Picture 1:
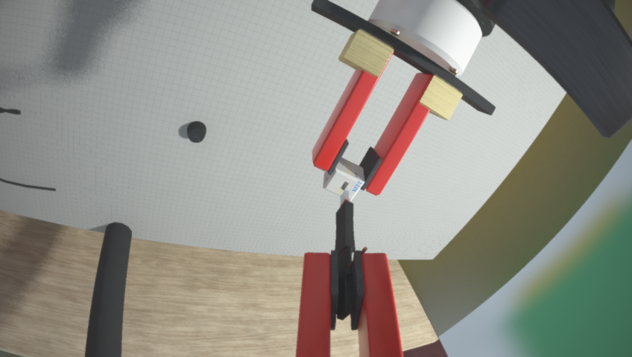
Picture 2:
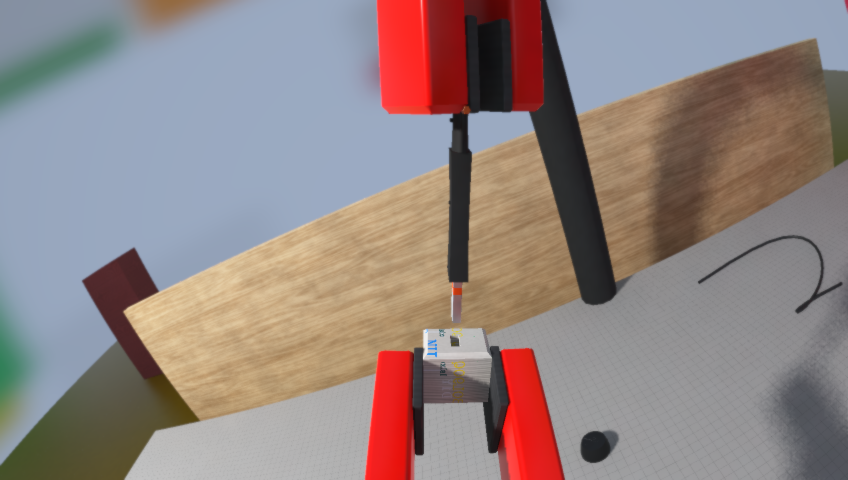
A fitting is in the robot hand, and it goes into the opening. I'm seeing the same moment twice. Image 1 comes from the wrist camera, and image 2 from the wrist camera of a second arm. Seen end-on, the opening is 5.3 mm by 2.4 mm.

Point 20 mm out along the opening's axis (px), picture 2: (457, 271)
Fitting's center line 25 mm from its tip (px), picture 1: (344, 226)
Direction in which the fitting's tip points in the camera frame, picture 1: [0.07, -0.52, 0.85]
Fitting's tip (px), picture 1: (344, 193)
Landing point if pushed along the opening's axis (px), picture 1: (344, 186)

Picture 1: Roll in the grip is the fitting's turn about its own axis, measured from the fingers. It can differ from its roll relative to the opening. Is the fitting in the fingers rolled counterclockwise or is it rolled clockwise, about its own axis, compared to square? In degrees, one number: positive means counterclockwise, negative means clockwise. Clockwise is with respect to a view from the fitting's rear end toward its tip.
-27.0
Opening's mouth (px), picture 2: (455, 340)
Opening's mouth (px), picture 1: (344, 186)
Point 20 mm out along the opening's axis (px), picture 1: (344, 209)

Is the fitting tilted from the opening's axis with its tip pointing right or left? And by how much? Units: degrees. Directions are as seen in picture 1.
0.3 degrees right

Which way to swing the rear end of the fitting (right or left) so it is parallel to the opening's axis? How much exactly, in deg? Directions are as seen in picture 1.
0.3 degrees right
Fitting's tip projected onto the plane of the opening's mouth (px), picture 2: (455, 340)
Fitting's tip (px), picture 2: (455, 318)
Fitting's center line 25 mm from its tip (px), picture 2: (458, 223)
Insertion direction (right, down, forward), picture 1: [0.07, -0.52, 0.85]
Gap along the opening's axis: 6.9 mm

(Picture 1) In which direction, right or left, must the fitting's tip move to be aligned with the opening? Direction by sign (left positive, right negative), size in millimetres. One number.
0.0

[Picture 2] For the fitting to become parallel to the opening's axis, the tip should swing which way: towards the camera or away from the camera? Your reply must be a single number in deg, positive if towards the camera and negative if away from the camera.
-0.2
